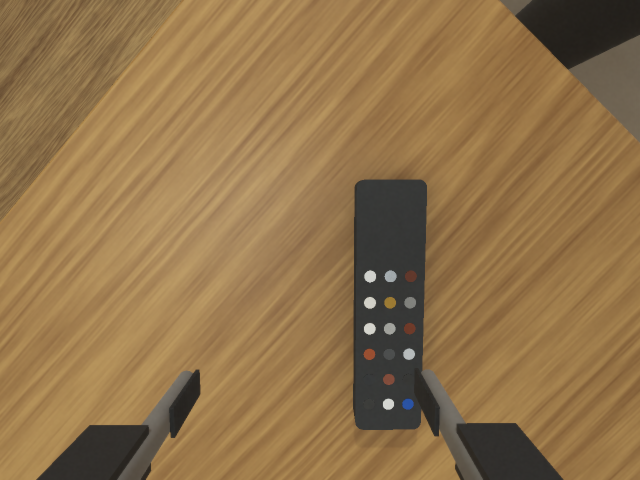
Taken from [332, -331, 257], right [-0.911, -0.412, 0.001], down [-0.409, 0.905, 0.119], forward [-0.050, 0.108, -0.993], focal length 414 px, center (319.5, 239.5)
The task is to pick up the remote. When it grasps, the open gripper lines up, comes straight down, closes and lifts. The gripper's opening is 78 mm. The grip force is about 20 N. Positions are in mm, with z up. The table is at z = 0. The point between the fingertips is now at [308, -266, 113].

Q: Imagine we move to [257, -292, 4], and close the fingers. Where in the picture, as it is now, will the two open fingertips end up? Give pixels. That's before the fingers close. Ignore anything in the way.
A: [341, 296] and [465, 295]

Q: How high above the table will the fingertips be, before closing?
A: 4 mm

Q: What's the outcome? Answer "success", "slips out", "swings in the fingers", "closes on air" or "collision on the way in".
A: success

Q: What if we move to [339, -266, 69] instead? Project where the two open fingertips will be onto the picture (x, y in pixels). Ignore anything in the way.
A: [165, 312] and [332, 311]

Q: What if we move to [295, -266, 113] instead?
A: [231, 394] and [444, 393]

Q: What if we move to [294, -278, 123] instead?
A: [243, 379] and [472, 378]

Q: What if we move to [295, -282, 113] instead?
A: [249, 357] and [465, 356]

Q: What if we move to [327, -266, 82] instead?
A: [179, 331] and [357, 330]

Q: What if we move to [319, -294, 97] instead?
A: [212, 289] and [409, 288]
